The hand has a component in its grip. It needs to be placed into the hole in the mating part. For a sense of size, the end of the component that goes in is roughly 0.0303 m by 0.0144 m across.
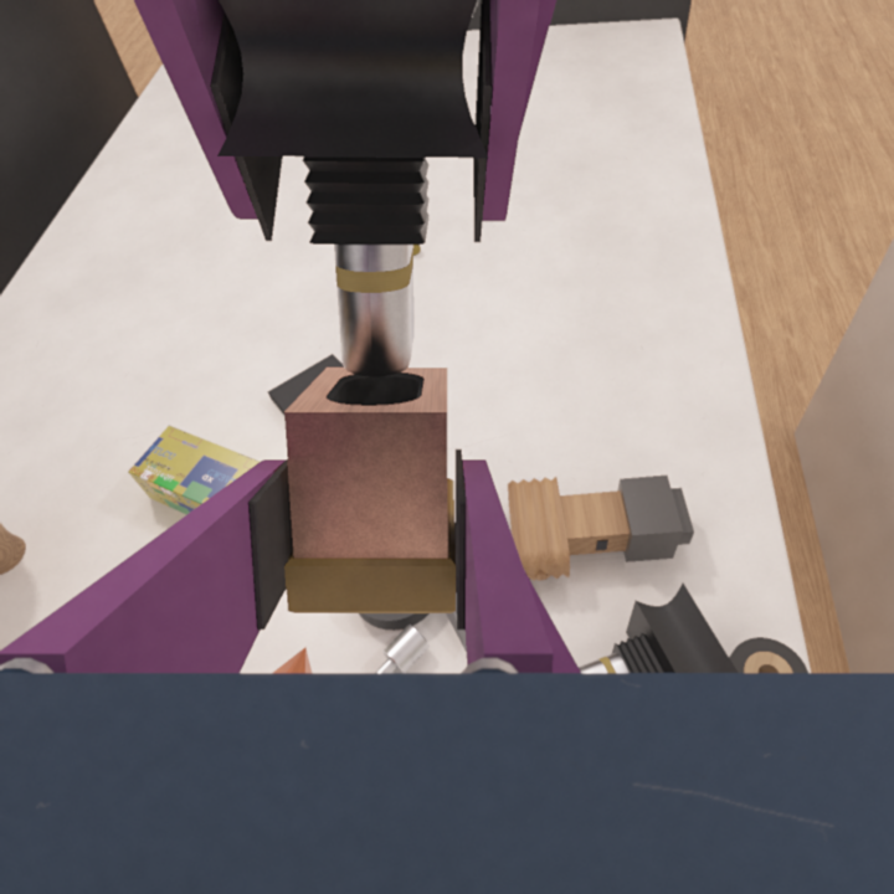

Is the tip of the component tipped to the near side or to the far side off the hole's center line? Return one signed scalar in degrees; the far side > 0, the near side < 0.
+11
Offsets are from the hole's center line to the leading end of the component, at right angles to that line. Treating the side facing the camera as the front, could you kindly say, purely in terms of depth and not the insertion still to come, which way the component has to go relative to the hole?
Toward the front
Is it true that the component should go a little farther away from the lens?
No
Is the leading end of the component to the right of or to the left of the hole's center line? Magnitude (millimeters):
1 mm right
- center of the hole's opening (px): (378, 386)
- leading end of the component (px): (380, 352)
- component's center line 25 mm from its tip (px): (375, 234)
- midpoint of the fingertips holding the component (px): (375, 199)
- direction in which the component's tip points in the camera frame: [-0.01, 0.89, 0.46]
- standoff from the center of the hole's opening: 5 mm
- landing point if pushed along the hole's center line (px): (380, 374)
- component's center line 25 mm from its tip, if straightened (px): (376, 232)
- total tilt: 11°
